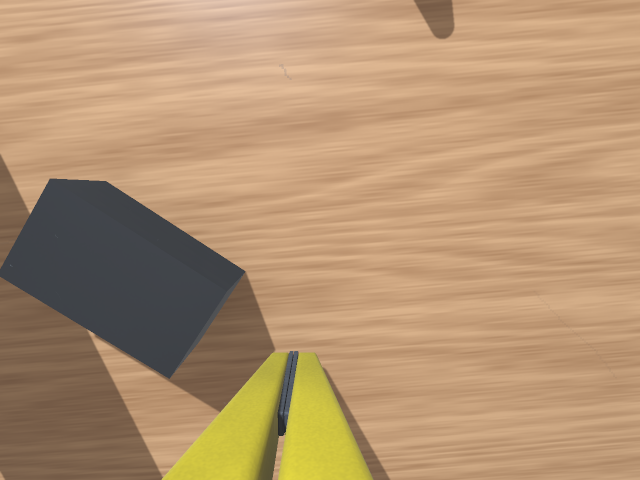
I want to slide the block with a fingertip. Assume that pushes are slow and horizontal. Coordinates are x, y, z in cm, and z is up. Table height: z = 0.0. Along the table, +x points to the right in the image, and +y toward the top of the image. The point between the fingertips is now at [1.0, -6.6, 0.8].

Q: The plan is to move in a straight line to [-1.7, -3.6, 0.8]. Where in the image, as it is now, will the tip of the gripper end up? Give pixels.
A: [216, 279]

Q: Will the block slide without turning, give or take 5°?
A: No
